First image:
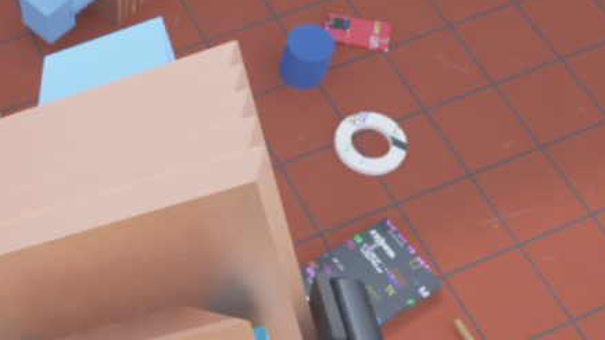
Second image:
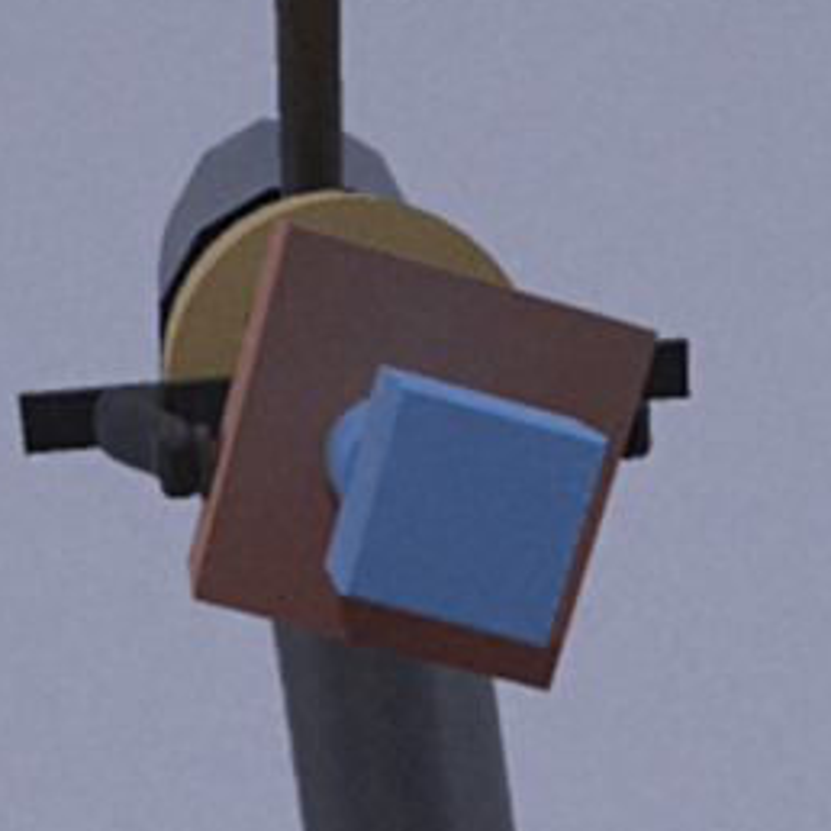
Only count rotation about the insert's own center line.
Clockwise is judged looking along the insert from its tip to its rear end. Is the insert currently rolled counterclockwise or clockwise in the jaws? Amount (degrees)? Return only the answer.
20° clockwise

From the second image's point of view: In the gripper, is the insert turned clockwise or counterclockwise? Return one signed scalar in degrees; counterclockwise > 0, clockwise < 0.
-20

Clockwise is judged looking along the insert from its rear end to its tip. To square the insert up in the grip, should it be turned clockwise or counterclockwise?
clockwise

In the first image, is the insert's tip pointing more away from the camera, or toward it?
away
